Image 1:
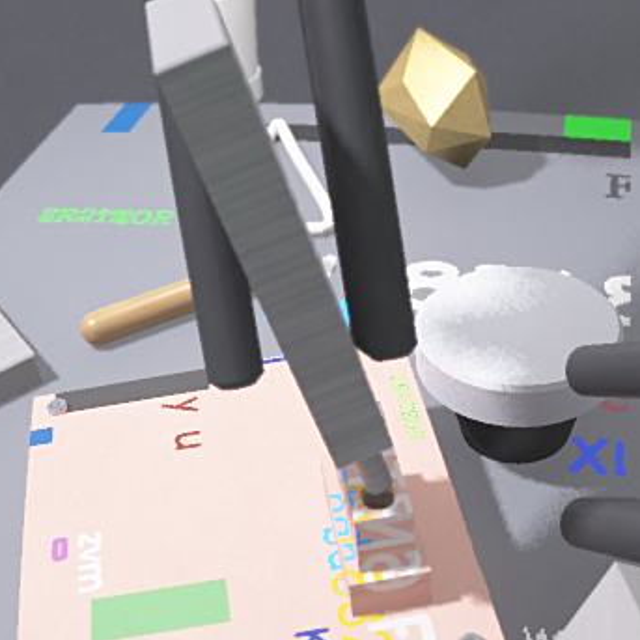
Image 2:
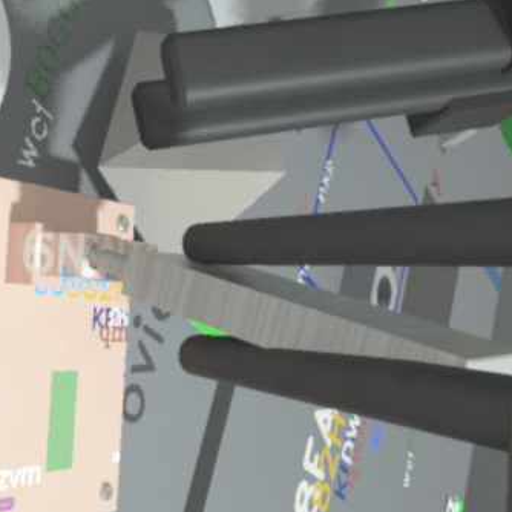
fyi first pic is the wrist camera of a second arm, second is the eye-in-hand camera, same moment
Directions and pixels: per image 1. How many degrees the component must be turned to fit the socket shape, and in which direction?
3° clockwise
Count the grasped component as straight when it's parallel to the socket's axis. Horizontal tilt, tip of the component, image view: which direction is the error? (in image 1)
Right
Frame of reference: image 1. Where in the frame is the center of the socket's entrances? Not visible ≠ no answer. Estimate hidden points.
[368, 458]
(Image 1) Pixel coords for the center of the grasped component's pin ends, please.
[367, 450]
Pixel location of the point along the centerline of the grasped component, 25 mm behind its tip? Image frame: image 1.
[314, 327]
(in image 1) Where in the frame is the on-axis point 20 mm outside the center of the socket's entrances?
[359, 356]
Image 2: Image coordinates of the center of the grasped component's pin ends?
[128, 260]
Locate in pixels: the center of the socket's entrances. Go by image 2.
[122, 260]
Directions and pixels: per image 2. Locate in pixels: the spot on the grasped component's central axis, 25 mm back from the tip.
[227, 293]
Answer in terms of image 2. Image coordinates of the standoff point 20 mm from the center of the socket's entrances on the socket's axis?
[204, 261]
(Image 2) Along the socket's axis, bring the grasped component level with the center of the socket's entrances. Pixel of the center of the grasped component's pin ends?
[121, 259]
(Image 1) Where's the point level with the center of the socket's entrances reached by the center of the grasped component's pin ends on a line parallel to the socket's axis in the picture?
[368, 457]
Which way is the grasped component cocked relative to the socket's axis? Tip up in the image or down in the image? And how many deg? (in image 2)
Up, 14°
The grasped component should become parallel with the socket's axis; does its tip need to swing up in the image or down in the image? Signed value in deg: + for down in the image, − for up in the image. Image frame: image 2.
14
